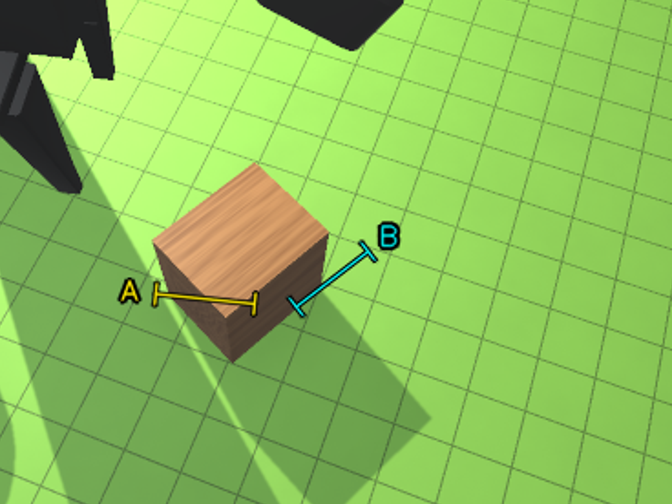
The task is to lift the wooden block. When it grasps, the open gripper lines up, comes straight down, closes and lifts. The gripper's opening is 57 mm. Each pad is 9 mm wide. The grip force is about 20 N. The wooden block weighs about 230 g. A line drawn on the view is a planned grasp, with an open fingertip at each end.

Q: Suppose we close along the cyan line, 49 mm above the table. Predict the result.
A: The fingers miss it, and close on air.
